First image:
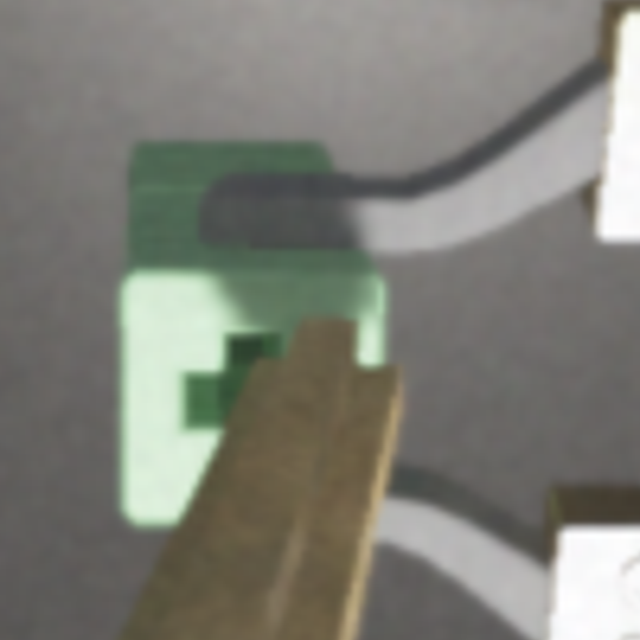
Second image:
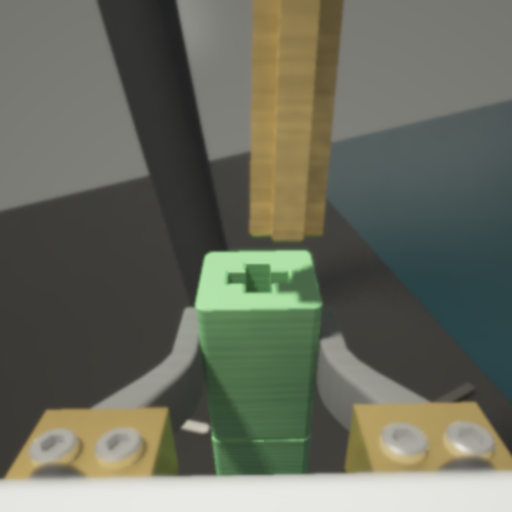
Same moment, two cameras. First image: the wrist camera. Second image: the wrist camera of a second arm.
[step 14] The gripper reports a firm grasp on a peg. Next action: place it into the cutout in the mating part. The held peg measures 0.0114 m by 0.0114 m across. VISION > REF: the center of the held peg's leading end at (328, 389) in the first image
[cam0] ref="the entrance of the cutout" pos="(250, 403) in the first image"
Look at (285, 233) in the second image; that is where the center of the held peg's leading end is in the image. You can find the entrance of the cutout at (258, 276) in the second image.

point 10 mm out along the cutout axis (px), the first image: (256, 441)
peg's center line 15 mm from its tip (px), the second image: (290, 129)
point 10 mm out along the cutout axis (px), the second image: (257, 224)
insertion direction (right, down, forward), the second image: [0.02, 0.79, 0.61]
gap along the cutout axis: 10.7 mm
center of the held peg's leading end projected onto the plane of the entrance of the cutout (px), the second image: (283, 290)
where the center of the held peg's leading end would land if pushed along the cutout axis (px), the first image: (318, 351)
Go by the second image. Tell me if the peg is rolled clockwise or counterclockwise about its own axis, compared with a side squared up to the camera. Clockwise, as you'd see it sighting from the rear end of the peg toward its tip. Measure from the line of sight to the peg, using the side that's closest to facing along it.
counterclockwise
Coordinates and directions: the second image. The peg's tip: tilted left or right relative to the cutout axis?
left
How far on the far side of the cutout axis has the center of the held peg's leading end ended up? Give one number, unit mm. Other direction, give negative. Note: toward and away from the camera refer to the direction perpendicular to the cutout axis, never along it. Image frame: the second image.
-5.5
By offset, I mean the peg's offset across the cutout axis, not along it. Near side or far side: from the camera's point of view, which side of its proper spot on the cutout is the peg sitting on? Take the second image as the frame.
Near side
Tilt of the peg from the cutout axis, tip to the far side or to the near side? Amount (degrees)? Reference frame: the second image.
10 degrees to the near side
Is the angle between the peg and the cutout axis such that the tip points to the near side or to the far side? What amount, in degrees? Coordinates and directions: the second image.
10 degrees to the near side
